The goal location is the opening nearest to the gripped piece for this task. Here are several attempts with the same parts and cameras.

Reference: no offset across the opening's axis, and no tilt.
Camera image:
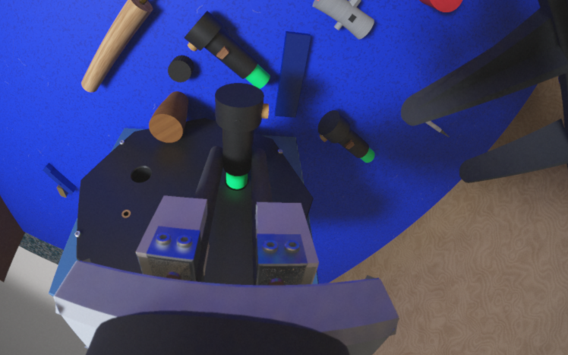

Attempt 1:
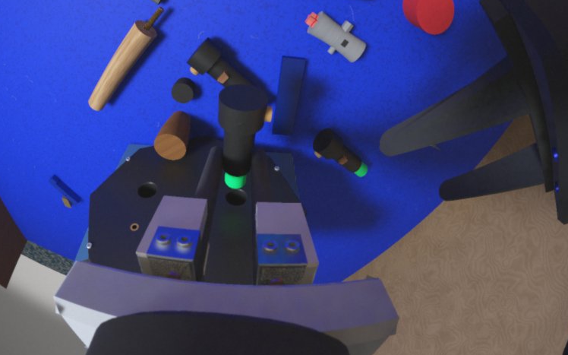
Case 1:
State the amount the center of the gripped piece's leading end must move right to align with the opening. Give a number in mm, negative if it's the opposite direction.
1.2
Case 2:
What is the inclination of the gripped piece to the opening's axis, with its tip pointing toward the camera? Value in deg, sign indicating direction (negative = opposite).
-4
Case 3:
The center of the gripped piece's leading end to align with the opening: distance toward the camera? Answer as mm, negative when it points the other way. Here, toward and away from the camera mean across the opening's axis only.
-1.2
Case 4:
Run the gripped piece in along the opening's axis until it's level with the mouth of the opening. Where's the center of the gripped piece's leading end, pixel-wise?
(235, 198)
